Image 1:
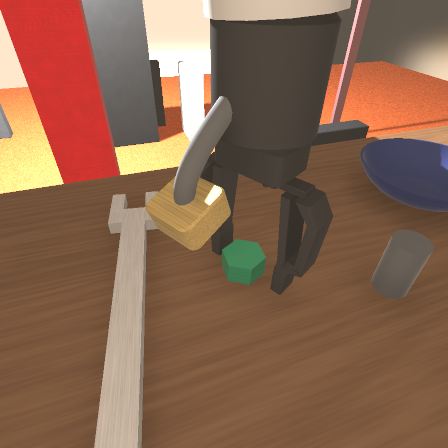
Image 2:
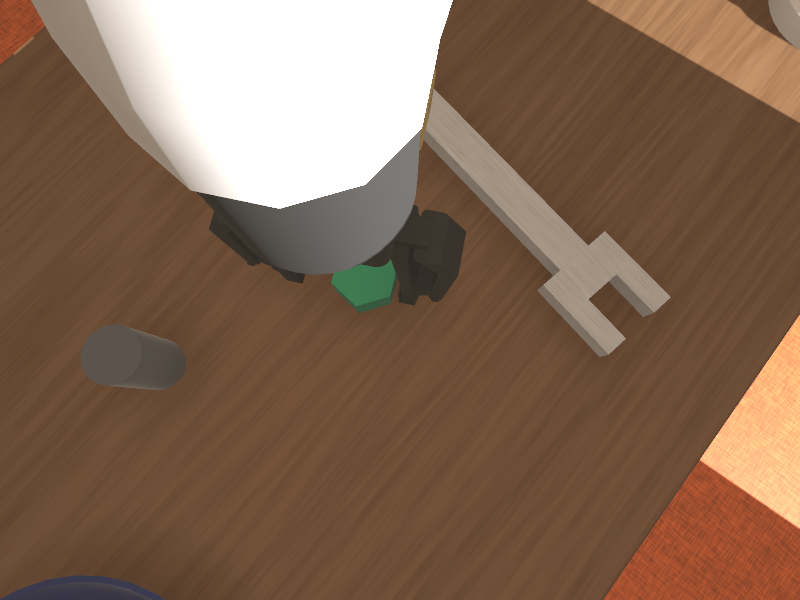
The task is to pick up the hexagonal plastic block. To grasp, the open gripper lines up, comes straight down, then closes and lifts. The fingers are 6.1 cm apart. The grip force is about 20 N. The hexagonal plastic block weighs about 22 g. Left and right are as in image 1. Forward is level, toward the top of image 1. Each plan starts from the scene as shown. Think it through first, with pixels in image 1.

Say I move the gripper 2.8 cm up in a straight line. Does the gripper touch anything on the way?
Path of the gripper's tip: [250, 265] to [252, 244]
Height above the table: 0.9 cm to 3.7 cm
Nothing is in the way.
Answer: No

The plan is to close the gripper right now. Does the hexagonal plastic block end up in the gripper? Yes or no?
Open fingertips: [226, 250] and [276, 282]
Their height above the table: 0.9 cm
Way in: clear.
The fingers overlap it by 1.2 cm from their tips.
Width at the pads: 3.6 cm
Once gripped, the pads press on it head-on.
Weight: about 22 g
Center of mass: [243, 261], 0.1 cm horizontally from the middle of where it's gripped
The pads can hold that.
Answer: Yes

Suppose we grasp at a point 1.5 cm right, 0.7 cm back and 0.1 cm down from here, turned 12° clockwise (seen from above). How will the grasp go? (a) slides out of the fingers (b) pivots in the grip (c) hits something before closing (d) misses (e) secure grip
Open fingertips: [245, 254] and [289, 293]
Their height above the table: 0.8 cm
Way in: a finger hits the hexagonal plastic block at [249, 241].
Answer: c

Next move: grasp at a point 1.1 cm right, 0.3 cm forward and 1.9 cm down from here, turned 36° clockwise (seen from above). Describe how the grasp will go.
Open fingertips: [250, 255] and [268, 301]
Their height above the table: -1.0 cm
Way in: a finger hits the table at [259, 297].
Answer: A finger hits the table on the way in.
